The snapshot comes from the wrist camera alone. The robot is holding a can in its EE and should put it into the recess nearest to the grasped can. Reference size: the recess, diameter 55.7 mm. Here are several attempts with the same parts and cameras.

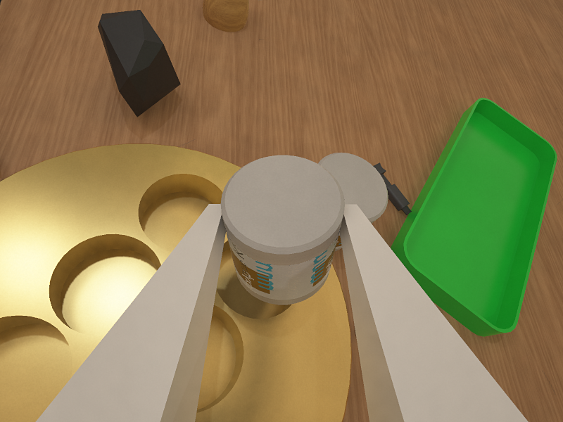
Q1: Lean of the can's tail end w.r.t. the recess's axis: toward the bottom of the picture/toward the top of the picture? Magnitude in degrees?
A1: Up, 8.1°

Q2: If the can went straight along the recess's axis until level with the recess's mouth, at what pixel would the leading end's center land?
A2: [272, 272]

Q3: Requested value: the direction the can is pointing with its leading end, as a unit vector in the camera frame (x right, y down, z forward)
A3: [0.00, 0.58, 0.81]

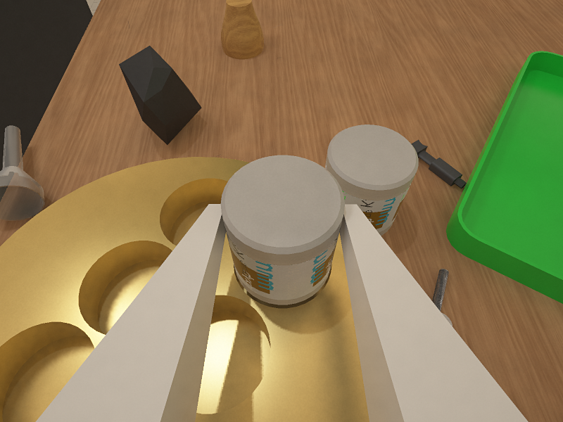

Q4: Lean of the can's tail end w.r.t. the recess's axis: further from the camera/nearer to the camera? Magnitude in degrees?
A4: 0.0°

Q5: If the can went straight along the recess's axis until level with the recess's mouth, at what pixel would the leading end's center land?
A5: [282, 260]

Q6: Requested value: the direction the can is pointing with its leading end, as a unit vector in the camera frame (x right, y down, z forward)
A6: [0.00, 0.58, 0.81]

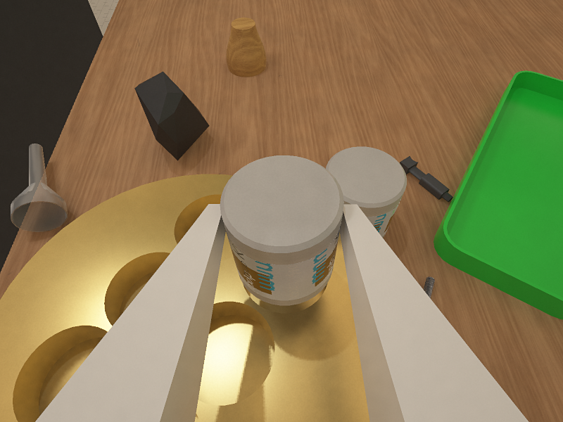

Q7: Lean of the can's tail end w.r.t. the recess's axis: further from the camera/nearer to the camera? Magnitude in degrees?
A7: Further, 0.9°

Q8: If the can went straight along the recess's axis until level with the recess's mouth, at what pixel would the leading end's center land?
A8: [284, 280]

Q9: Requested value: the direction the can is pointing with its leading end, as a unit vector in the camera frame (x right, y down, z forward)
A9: [0.04, 0.59, 0.81]

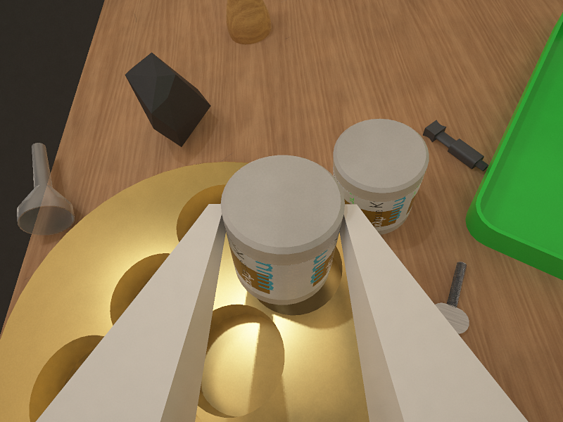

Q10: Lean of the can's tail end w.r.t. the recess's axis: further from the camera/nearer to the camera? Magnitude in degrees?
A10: Further, 4.3°

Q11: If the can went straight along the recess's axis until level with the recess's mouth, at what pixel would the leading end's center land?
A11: [284, 265]

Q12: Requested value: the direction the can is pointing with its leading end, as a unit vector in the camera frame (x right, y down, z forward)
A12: [0.00, 0.58, 0.81]
